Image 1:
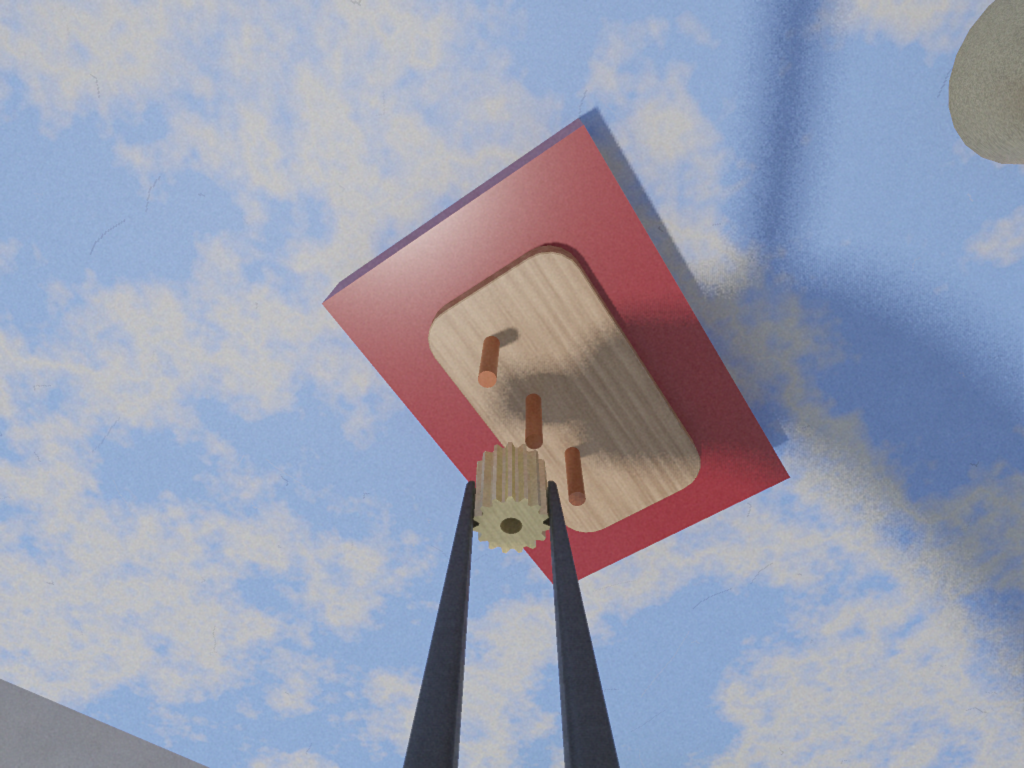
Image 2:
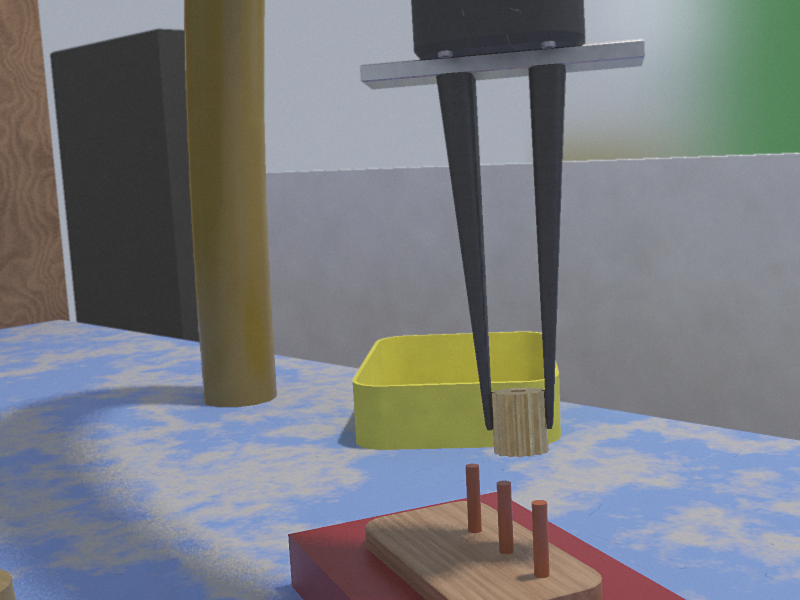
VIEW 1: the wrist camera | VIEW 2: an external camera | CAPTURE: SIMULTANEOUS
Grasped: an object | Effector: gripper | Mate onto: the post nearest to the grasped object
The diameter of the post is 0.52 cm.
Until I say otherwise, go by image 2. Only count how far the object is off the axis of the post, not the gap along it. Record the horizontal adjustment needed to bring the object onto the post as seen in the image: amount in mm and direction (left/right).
6.6 mm left
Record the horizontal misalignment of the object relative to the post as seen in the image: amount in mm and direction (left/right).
6.6 mm right
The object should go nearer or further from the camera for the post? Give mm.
Nearer, 2.3 mm.
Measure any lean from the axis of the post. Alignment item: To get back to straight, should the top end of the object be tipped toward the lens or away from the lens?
The top end should be tipped 6° toward the lens.
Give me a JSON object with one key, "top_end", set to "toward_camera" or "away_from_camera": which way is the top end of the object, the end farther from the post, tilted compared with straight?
{"top_end": "away_from_camera"}
